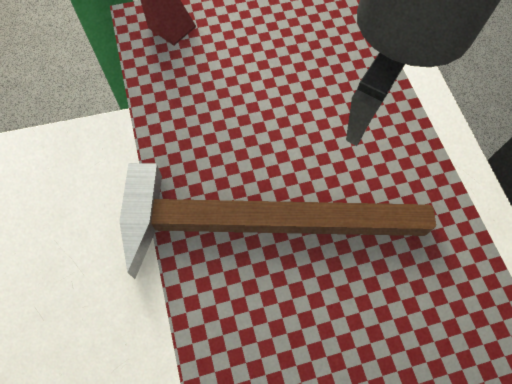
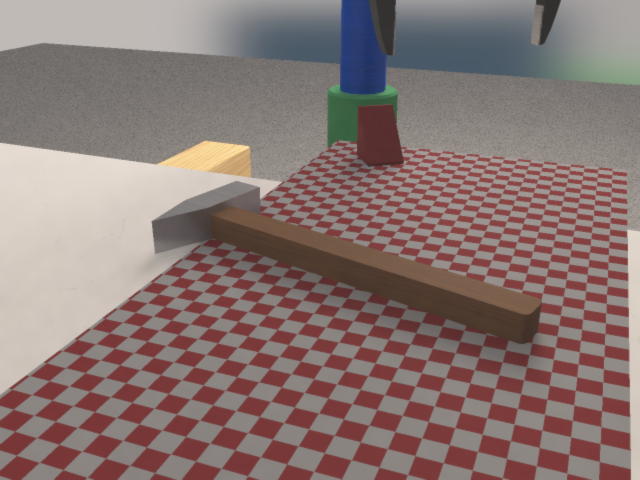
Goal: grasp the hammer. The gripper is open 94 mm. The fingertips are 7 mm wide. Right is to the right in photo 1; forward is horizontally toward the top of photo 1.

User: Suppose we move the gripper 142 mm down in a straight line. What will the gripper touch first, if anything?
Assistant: The hammer
